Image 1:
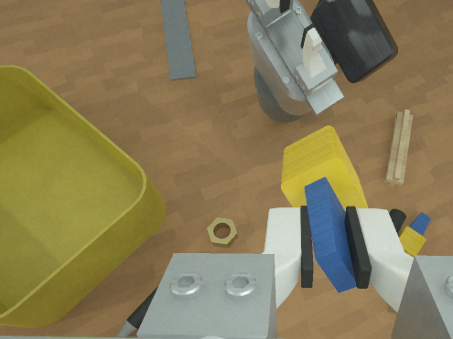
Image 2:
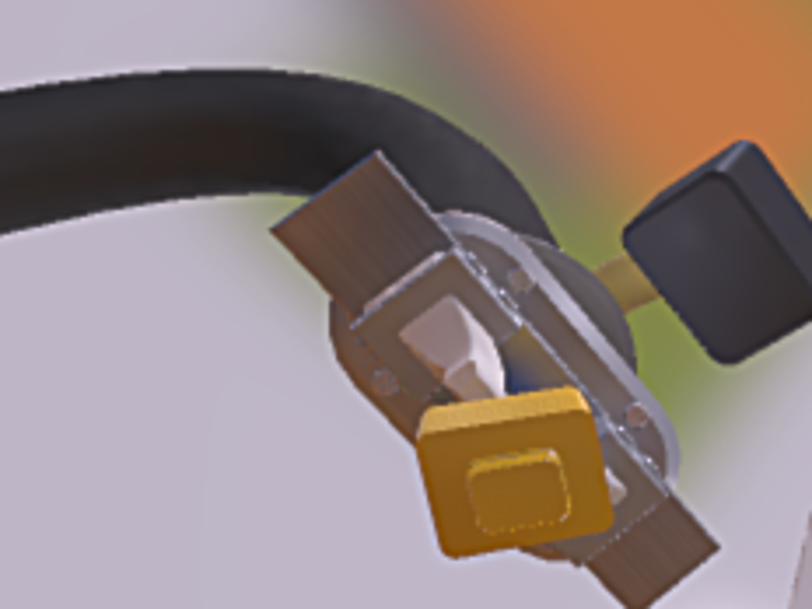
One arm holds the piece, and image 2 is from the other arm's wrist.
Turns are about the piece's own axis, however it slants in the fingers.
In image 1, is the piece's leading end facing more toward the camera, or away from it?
away
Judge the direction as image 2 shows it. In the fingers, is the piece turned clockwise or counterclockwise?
clockwise
